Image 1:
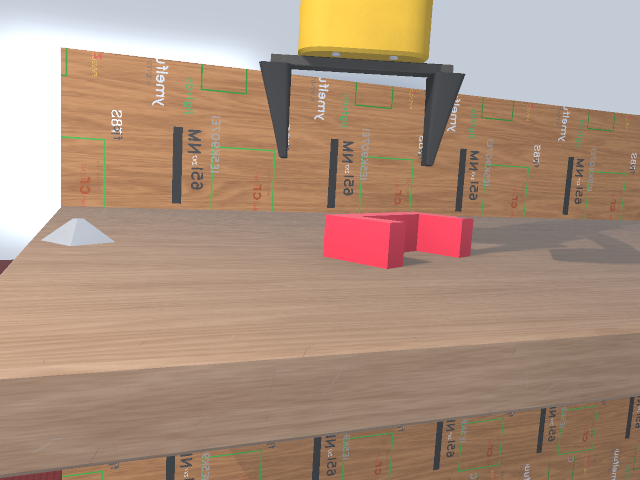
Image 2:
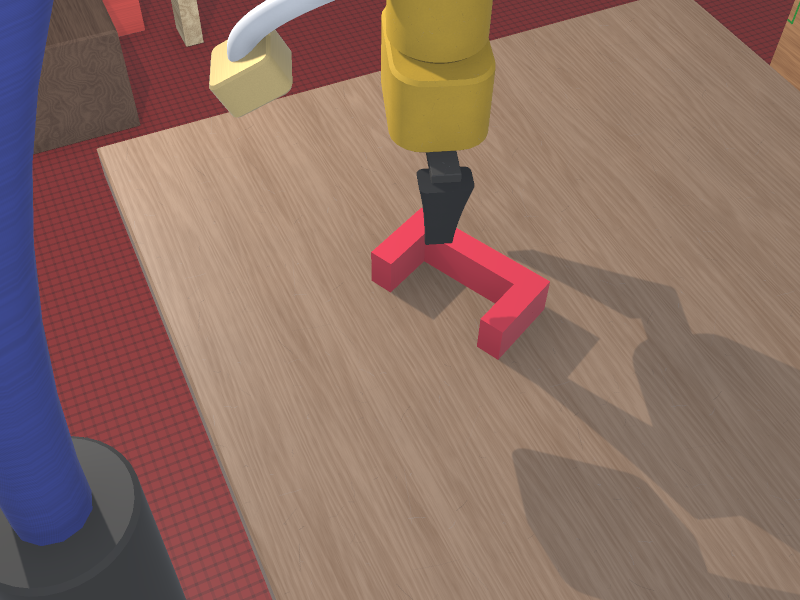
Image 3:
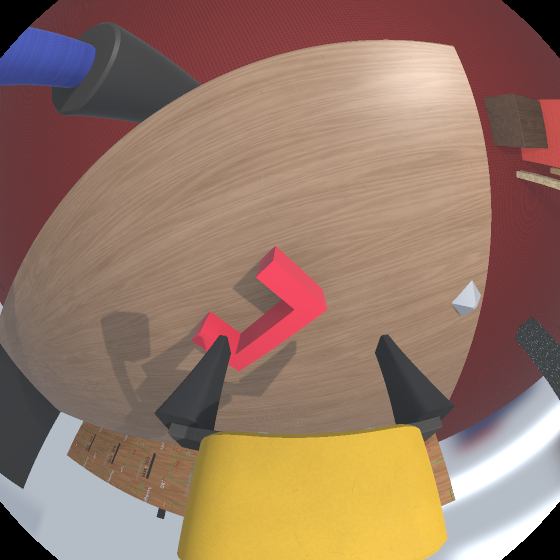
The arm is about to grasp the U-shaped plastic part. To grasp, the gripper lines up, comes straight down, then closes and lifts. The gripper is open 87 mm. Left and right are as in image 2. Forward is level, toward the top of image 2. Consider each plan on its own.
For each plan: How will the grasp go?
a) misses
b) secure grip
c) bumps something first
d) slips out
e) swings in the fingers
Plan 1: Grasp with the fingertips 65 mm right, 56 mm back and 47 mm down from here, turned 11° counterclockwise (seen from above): d
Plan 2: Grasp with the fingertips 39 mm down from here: b
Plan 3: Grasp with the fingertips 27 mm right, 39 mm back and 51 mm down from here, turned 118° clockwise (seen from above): c
